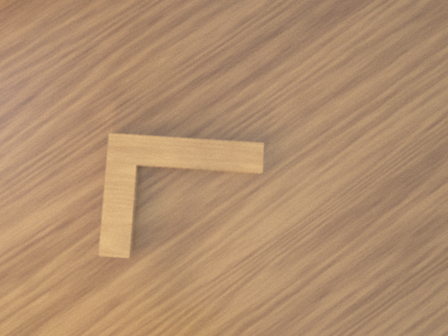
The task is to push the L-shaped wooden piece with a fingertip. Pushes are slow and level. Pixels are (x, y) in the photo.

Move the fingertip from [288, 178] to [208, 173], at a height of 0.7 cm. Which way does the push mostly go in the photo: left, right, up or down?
left

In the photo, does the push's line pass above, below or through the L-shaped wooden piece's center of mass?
Through it

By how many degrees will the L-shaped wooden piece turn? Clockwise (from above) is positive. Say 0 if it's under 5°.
0
